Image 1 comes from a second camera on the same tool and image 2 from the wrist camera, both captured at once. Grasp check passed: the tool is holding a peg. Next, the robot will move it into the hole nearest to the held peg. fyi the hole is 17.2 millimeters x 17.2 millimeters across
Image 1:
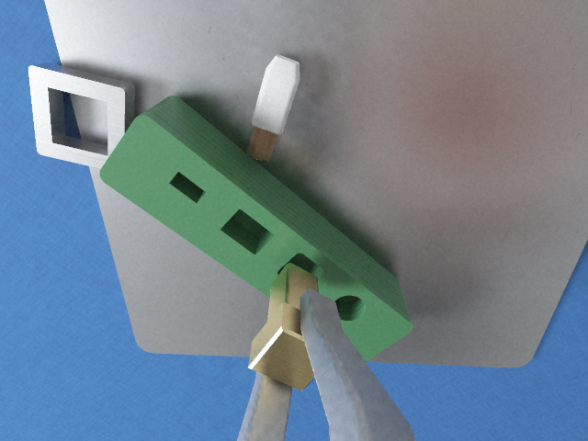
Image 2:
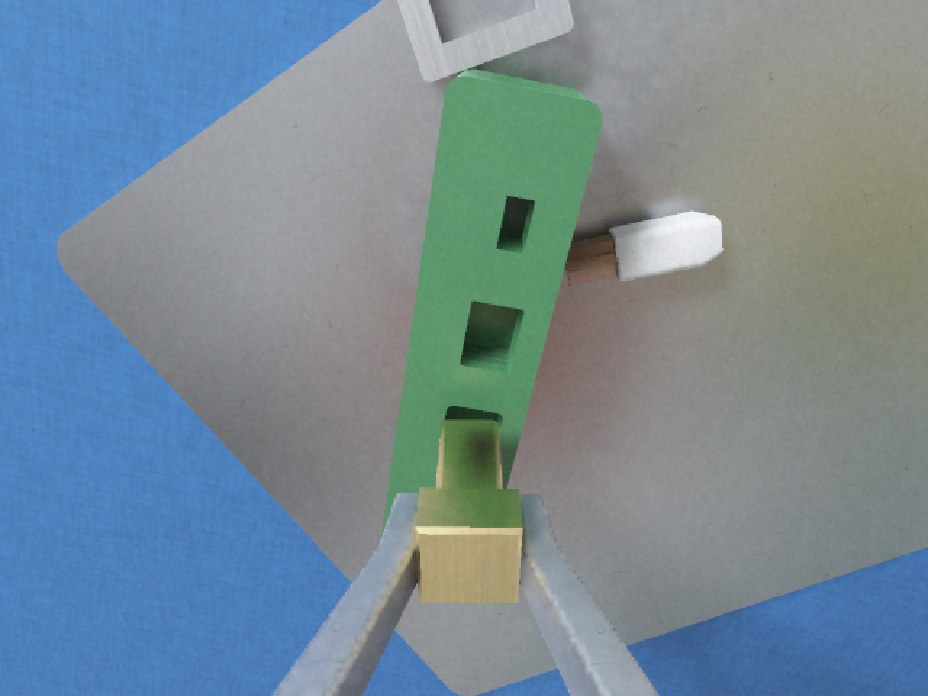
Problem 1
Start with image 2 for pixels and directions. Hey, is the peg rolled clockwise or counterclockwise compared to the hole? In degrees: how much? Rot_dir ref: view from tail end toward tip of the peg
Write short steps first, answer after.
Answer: Across its tip, its midline runs from (441, 443) to (498, 443)
Matched to the hole, that would run from (441, 439) to (497, 447)
So it's rolled about 9° counterclockwise
Answer: 9 degrees counterclockwise
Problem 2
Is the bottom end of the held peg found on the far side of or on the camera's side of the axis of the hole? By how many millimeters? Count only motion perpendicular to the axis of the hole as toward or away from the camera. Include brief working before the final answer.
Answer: Image 2: tip at (469, 443), hole at (471, 433)
Image 1: tip at (294, 282), hole at (300, 272)
Let g be the gap along the axis, d the offset away from image 2's camera, and s the offset to the right in image 2
s ≈ -0.1 mm
In image 2 it looks 3.0 mm out along the axis: 0.57 g + 0.82 d = 3.0
In image 1 it looks -2.7 mm across the axis (right is positive): 0.83 d + 0.56 s = -2.7
Solving: g = 9.8 mm, d = -3.2 mm
Answer: 3.2 mm to the camera's side
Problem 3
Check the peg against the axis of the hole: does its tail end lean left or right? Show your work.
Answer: Tip at (469, 443)
30 mm back along its center line: (469, 516)
If it were straight, that would be at (463, 515)
The difference has a component of 5.8 px right
At about 4.12 px/mm, that's 5.8 / 4.12 = 1.4 mm
Its tail end leans asin(1.4 / 30) = 3° that way, so its tip points left
Answer: Right
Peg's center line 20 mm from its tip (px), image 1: (293, 311)
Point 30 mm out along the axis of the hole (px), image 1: (298, 316)
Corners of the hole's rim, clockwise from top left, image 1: (275, 273), (299, 251), (326, 272), (302, 292)
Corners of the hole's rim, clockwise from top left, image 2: (447, 404), (504, 414), (493, 460), (438, 450)
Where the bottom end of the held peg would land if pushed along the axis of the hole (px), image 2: (471, 424)
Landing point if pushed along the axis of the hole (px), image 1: (295, 269)
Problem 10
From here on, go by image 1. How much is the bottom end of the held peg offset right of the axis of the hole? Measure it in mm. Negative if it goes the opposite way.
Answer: -2.7
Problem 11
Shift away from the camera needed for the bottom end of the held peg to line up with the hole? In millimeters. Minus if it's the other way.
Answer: 1.7
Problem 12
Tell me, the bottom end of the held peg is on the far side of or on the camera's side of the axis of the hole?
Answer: Camera's side
